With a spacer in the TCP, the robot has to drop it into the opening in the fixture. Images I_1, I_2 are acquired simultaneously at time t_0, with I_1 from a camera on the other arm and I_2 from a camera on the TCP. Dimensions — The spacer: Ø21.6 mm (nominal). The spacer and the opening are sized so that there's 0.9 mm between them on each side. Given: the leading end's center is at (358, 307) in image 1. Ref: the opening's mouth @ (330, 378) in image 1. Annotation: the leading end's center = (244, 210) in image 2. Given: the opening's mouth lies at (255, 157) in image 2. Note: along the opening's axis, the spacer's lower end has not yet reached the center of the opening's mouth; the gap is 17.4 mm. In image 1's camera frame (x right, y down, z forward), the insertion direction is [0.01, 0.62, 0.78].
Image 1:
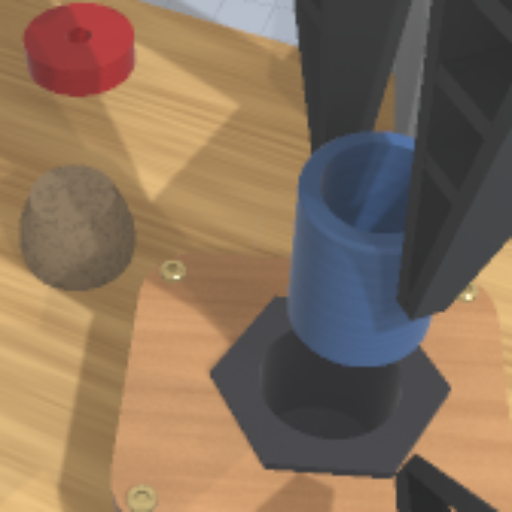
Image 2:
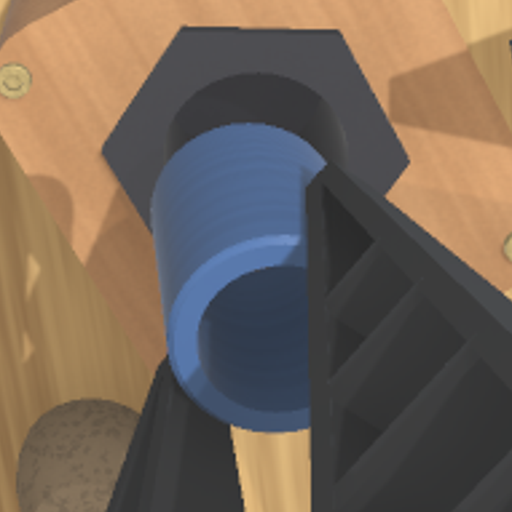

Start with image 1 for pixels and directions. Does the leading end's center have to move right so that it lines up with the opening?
No
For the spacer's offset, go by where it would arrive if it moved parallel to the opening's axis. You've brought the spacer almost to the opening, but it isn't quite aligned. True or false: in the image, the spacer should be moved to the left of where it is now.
True
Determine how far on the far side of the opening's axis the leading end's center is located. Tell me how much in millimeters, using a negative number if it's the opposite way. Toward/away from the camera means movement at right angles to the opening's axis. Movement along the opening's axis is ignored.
1.6
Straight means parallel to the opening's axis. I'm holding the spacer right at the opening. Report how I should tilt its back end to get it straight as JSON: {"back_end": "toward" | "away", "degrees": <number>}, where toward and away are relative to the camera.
{"back_end": "away", "degrees": 4}
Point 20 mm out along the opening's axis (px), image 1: (343, 301)
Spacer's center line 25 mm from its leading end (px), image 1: (379, 198)
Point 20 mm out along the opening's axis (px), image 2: (267, 235)
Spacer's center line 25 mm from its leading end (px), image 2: (276, 327)
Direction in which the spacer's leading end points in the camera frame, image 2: [0.00, -0.28, 0.96]
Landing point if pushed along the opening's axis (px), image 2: (236, 144)
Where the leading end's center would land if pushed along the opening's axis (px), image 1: (346, 373)
